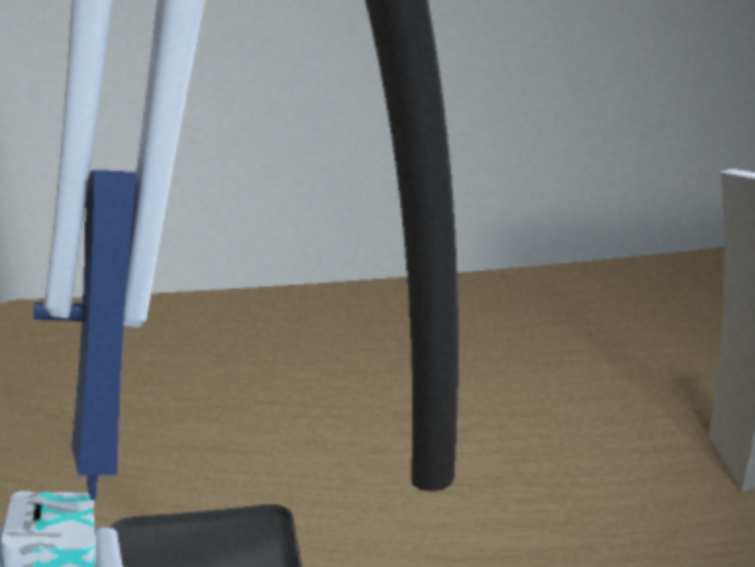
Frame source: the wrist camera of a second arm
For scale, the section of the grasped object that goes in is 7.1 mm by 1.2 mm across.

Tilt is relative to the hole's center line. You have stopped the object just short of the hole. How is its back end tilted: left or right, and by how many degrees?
Right, 3°
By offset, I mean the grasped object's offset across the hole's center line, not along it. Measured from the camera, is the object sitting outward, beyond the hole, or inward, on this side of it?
Outward
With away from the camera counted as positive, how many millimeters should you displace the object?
-4 mm
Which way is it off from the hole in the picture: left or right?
Right
